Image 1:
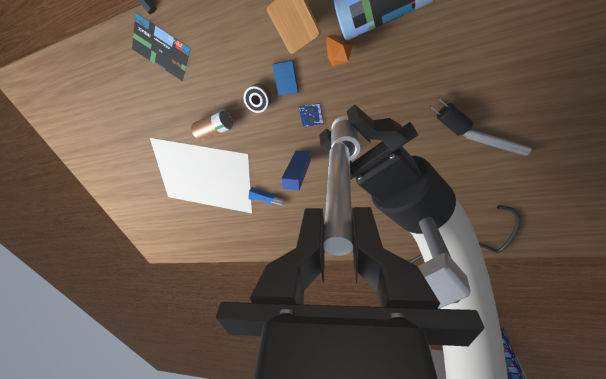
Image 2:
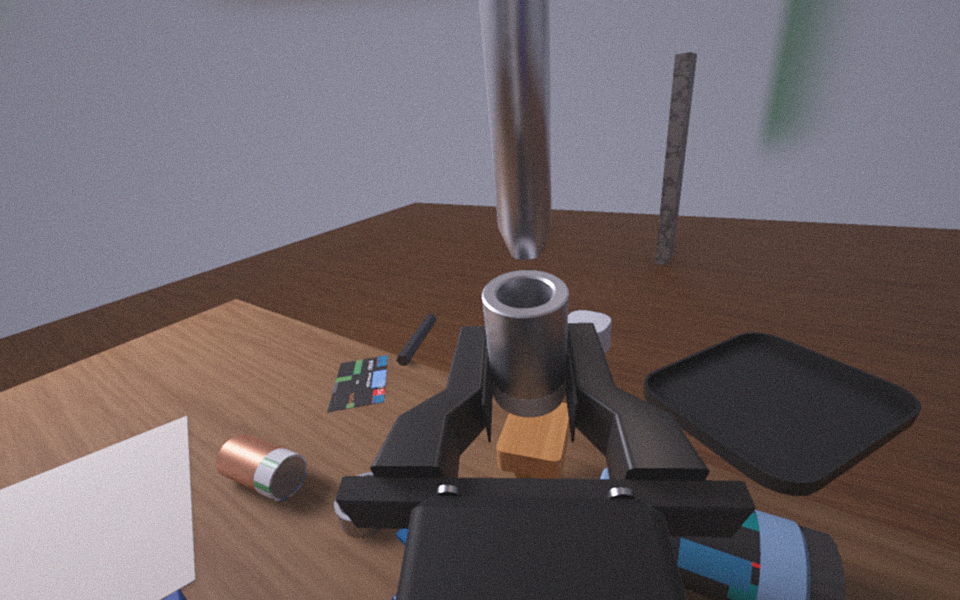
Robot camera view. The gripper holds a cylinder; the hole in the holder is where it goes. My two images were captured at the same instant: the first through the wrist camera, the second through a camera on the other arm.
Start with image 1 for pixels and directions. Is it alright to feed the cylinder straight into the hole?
Not yet. Move the cylinder 5 mm right and 7 mm away from the camera. Then push it straight in.
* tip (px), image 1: [339, 146]
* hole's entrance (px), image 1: [345, 149]
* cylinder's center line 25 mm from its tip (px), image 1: [339, 166]
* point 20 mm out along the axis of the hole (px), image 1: [346, 164]
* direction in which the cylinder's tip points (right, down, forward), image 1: [0.12, -0.64, 0.76]
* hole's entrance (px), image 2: [524, 291]
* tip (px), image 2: [526, 253]
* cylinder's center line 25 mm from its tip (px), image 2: [521, 155]
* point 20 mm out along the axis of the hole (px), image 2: [521, 217]
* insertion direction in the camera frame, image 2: [0.10, 0.83, 0.55]
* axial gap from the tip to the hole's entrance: 6 mm
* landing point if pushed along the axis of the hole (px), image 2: [526, 274]
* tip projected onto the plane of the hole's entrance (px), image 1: [339, 141]
